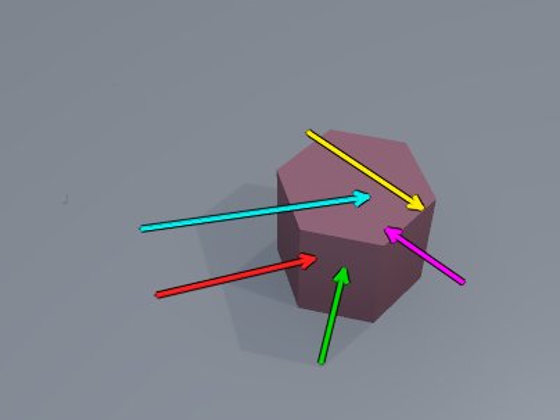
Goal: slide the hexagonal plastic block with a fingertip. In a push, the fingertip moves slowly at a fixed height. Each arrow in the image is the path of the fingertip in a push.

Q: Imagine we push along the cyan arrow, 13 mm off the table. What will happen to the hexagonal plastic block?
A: It slides, and turns clockwise by about 25° (seen from above).
